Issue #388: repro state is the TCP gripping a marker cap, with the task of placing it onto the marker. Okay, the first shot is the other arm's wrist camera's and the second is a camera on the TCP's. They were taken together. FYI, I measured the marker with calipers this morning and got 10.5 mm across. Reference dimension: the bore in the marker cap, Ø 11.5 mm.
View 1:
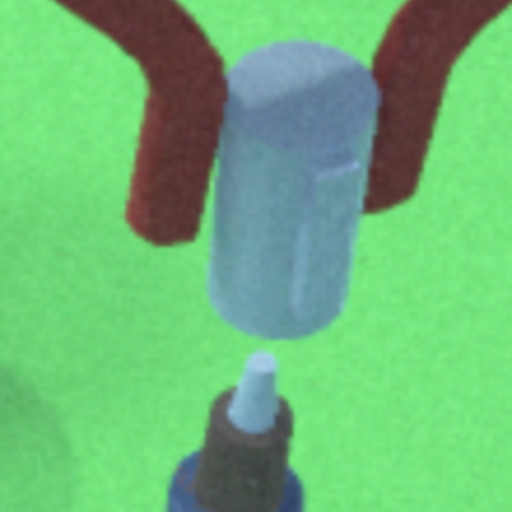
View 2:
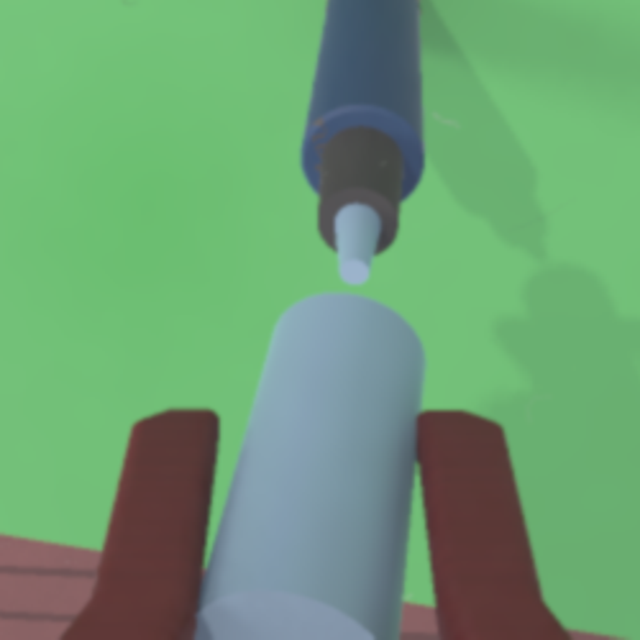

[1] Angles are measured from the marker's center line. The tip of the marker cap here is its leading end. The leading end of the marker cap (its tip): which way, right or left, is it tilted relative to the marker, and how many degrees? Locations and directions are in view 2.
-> Right, 5.1°

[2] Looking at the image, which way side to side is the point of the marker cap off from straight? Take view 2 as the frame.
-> Right

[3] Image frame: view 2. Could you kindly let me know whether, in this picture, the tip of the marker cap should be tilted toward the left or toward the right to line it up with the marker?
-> The tip should be tilted toward the left.

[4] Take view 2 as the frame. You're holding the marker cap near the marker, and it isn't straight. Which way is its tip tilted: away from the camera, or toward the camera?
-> toward

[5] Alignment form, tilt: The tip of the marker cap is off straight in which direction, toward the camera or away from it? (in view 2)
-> The tip is off straight by 3.9° toward the camera.
